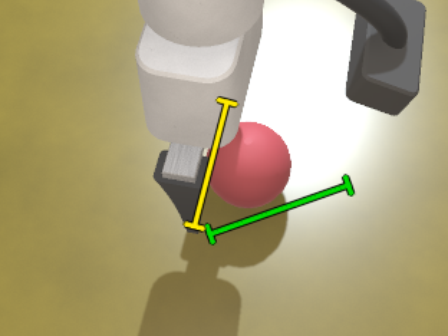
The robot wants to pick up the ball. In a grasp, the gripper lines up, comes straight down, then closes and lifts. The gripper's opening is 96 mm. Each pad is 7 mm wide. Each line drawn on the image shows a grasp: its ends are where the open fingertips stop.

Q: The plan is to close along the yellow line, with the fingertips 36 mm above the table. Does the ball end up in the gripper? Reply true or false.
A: false
